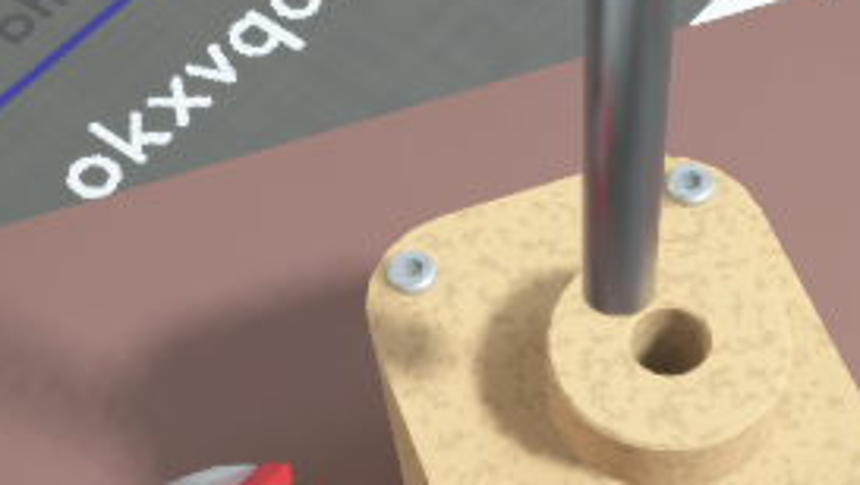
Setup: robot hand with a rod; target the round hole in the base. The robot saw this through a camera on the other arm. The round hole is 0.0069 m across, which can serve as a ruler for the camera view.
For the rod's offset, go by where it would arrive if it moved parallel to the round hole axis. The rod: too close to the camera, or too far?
Too close
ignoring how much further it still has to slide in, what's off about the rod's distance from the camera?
it's too close
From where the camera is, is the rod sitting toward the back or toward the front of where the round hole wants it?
front
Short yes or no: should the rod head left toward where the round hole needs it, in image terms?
No
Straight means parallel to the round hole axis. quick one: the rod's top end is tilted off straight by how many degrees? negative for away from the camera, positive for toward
-9°
